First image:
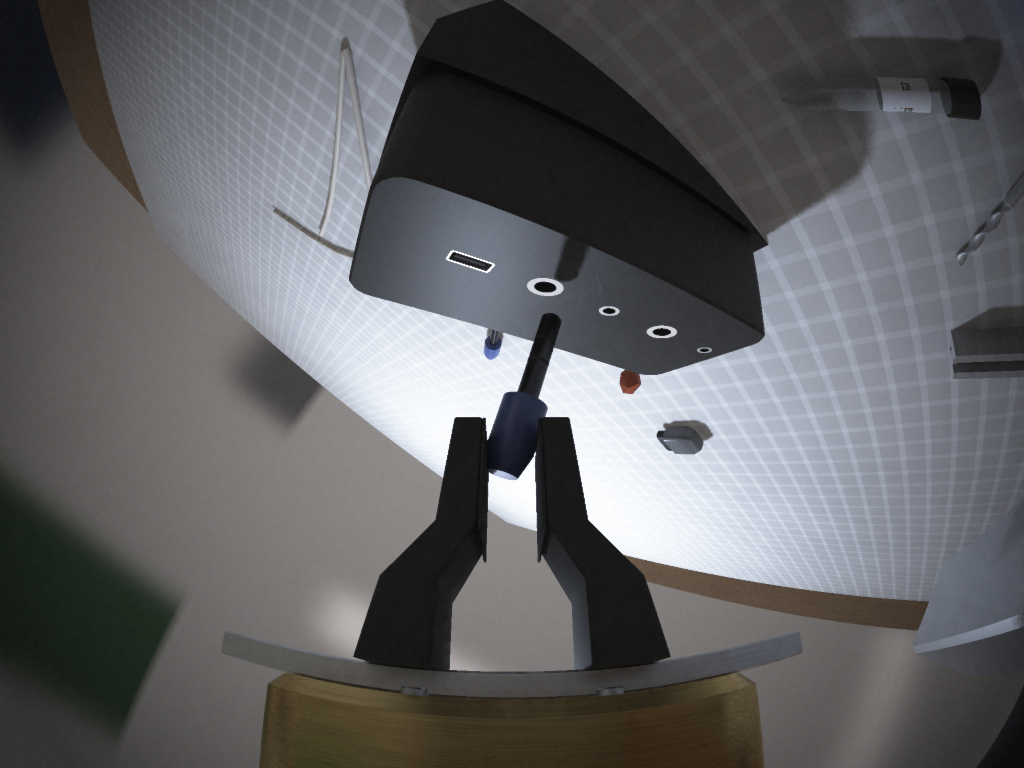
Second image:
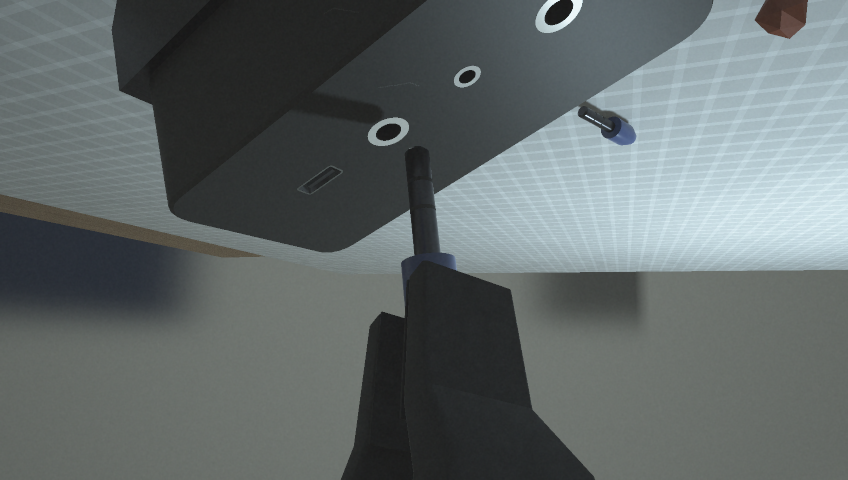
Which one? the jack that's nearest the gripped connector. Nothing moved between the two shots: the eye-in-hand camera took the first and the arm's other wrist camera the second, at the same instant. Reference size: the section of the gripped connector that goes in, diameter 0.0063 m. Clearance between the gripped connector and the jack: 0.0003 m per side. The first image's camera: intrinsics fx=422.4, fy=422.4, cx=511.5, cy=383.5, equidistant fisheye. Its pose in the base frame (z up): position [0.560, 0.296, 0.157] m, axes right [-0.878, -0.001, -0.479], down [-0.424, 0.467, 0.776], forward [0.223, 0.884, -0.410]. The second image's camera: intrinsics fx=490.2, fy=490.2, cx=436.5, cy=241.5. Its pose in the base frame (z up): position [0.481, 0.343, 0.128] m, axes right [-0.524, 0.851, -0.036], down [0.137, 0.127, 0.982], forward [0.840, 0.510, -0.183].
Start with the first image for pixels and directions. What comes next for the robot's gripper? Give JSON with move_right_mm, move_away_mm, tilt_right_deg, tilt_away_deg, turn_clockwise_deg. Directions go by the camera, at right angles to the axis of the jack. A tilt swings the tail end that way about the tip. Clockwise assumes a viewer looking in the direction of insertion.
{"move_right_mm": -3.0, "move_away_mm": -4.1, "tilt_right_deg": 10, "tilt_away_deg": 9, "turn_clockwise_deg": 0}
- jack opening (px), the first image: x=545, y=287
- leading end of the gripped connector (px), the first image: x=552, y=317
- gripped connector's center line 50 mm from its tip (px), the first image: x=503, y=470
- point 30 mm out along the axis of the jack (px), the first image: x=536, y=379
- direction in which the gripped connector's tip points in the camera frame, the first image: [0.29, -0.86, 0.41]
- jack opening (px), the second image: x=388, y=132
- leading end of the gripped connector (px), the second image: x=416, y=150
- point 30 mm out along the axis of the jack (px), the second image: x=425, y=230
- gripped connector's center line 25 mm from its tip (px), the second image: x=426, y=241
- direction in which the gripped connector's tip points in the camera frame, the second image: [-0.11, -0.94, 0.33]
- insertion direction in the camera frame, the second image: [-0.33, -0.87, 0.37]
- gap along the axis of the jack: 8.1 mm
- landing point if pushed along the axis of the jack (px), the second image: x=406, y=125
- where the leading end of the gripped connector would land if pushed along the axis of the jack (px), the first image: x=554, y=294
